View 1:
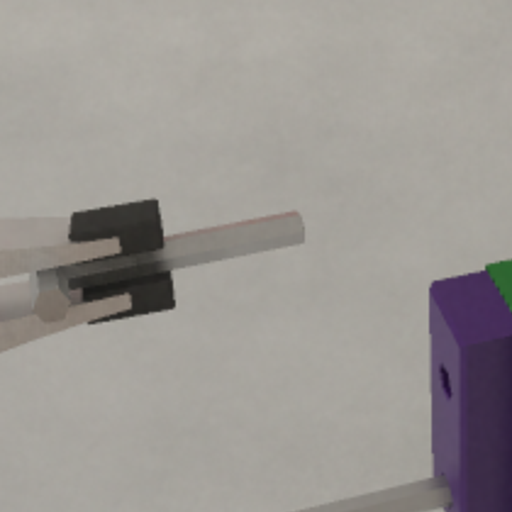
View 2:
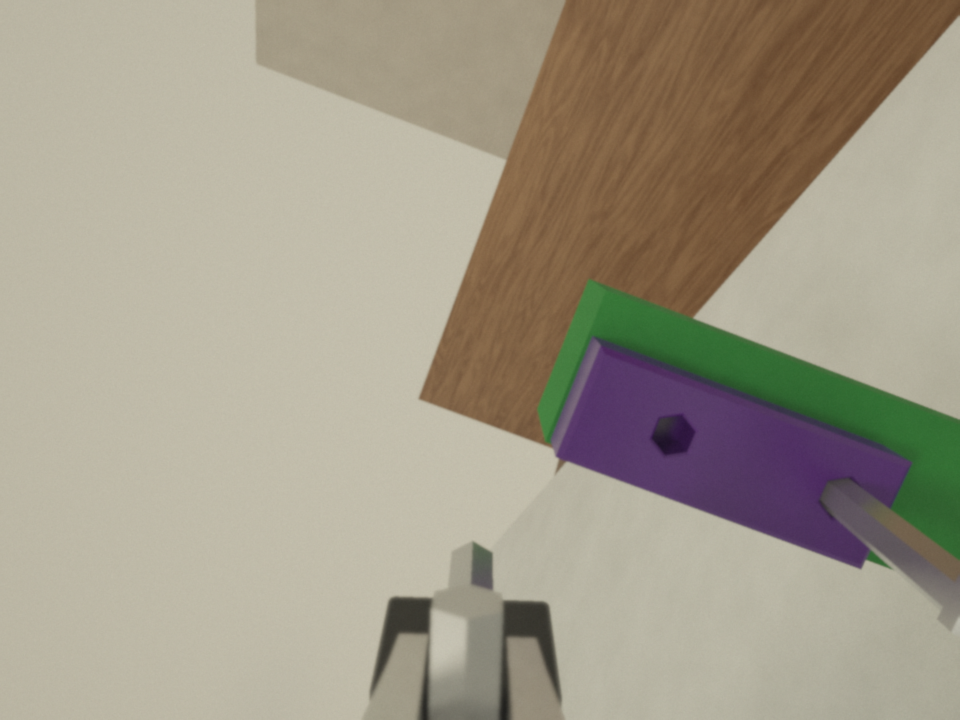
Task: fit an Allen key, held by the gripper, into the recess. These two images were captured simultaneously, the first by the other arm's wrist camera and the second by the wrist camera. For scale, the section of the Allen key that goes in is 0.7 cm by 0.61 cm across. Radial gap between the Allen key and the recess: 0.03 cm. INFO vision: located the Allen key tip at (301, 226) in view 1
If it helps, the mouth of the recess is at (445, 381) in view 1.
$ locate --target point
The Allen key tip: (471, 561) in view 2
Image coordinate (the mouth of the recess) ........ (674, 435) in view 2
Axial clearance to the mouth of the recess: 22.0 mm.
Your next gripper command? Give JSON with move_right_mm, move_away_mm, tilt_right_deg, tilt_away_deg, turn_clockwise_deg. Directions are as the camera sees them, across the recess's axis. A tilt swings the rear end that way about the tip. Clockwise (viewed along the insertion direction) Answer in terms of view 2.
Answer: {"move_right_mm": 36.7, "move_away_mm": -2.3, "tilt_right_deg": 0, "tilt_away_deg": 0, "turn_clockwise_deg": 19}
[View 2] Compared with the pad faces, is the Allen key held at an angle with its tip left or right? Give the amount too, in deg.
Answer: 0 deg
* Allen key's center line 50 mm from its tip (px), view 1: (52, 276)
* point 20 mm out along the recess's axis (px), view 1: (350, 403)
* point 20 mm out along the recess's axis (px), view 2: (702, 470)
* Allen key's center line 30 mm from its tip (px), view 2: (467, 666)
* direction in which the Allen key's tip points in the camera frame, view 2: [0.01, -0.17, 0.99]
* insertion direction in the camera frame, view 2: [0.01, -0.17, 0.99]
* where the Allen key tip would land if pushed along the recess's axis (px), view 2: (474, 511)
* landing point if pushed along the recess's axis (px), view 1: (405, 205)
